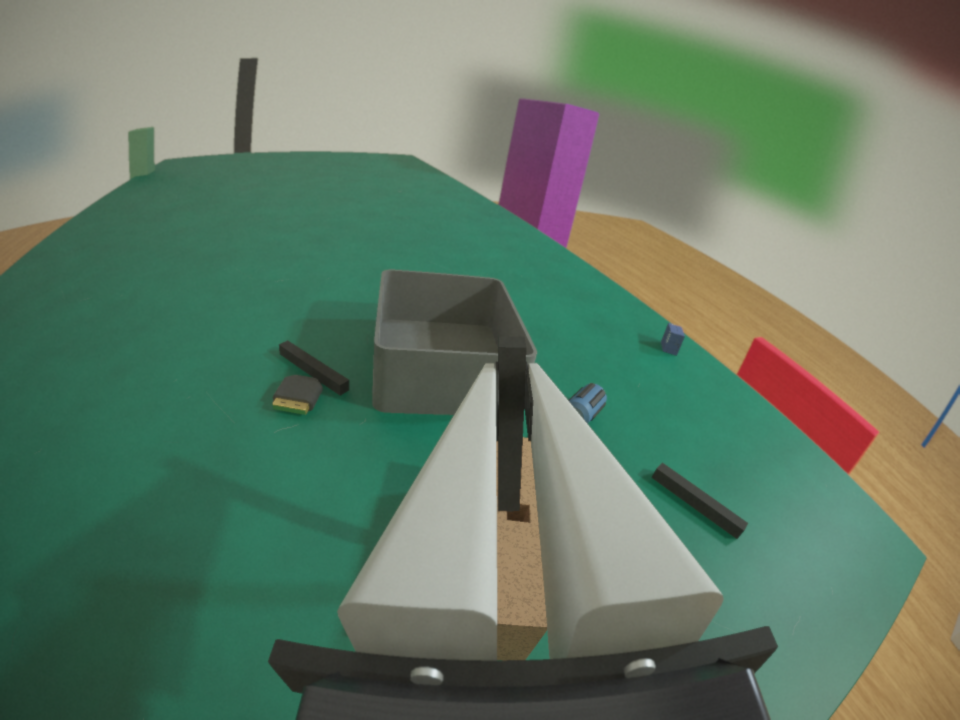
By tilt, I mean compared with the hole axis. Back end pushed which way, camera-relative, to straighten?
Toward the camera.
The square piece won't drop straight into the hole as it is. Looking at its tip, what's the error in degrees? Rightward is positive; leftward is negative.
+12°
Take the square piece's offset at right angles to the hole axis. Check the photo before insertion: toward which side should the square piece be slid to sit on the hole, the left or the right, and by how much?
The right, 5.6 mm
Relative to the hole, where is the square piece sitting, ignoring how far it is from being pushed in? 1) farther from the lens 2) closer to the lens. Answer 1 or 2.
2
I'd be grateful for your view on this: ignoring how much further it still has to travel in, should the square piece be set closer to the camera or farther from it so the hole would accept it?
farther
